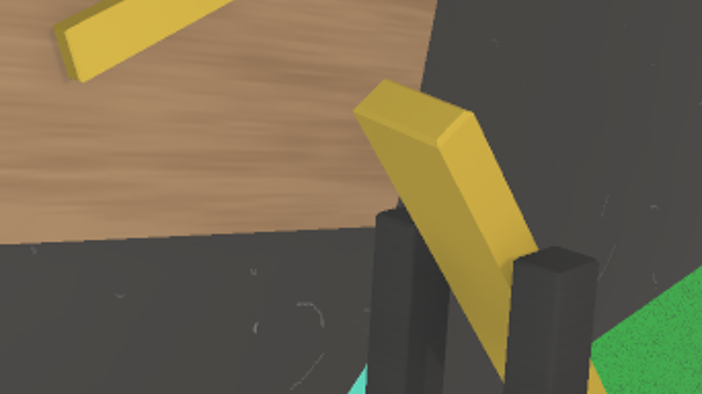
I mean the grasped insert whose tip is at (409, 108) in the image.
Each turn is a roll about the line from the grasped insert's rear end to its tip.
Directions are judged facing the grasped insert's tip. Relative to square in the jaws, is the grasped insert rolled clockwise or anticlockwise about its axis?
clockwise
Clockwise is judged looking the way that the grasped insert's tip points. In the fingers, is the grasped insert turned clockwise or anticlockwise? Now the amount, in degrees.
7° anticlockwise
